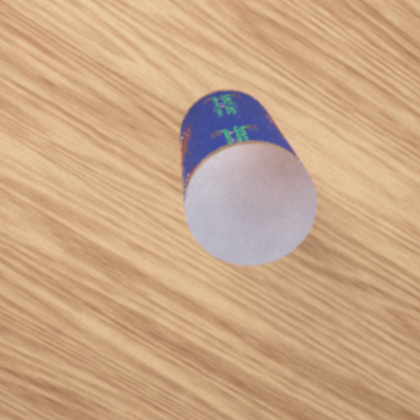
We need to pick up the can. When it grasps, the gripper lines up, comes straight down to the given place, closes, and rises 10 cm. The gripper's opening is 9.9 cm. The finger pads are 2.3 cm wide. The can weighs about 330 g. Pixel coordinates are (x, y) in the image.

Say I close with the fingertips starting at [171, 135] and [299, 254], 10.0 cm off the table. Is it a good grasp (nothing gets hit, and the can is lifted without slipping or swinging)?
Yes
